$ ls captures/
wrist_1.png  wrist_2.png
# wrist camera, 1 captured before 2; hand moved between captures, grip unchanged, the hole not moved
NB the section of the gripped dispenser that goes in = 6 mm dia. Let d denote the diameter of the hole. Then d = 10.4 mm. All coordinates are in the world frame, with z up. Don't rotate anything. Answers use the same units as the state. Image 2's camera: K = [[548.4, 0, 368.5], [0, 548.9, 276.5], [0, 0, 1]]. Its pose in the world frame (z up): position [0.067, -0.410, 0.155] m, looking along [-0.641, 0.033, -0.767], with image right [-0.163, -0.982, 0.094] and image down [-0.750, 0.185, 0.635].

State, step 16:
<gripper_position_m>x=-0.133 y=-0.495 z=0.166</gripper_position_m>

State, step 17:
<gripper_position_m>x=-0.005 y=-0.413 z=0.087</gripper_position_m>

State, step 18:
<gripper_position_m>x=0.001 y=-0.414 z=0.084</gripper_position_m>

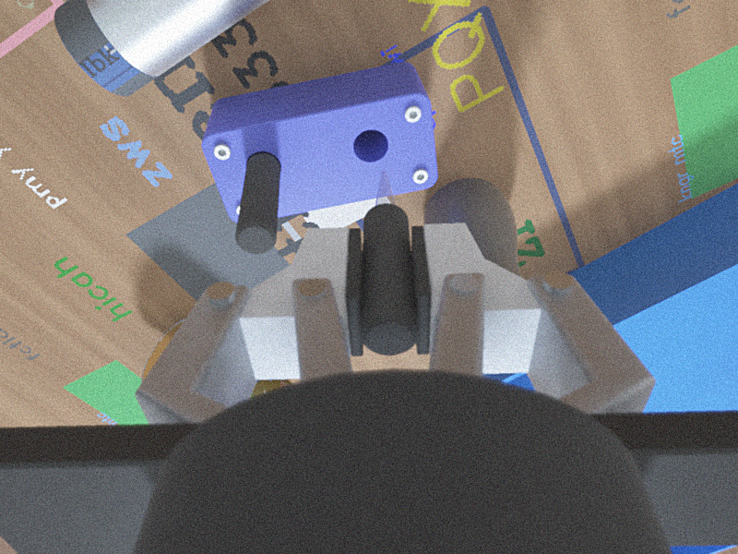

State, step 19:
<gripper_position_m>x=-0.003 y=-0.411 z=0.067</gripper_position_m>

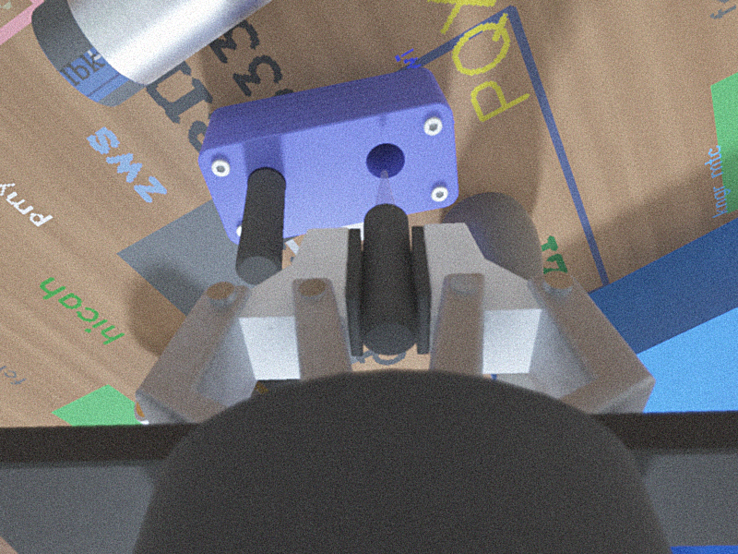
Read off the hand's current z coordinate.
0.067 m
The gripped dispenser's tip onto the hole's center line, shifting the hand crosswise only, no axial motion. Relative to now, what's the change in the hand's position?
x=-0.001 y=-0.001 z=0.000
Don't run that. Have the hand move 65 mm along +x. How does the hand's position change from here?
x=0.065 y=0.000 z=0.000
